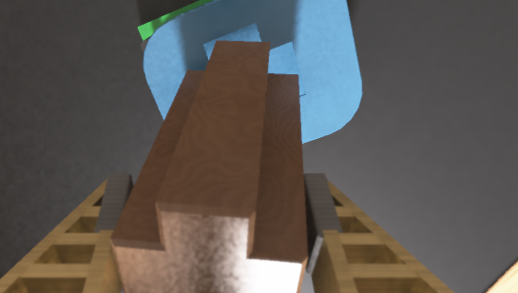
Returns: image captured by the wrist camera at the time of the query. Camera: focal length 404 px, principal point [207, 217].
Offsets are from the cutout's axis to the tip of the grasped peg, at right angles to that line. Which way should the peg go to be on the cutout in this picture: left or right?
right
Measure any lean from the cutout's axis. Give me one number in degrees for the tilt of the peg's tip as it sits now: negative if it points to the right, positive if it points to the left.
-7°
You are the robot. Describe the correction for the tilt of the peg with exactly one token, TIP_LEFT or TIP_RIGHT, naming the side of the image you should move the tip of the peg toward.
TIP_LEFT
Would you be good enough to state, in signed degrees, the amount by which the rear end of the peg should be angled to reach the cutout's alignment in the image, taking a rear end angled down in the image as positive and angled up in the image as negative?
-13°
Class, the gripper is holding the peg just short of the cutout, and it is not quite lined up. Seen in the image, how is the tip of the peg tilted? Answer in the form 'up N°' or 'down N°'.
up 13°
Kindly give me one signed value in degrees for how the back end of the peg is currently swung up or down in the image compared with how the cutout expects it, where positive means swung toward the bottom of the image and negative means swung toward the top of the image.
+13°
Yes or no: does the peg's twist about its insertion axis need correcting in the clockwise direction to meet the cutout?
No
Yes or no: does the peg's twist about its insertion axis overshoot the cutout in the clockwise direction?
Yes
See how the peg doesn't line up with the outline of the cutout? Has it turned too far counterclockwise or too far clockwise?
clockwise
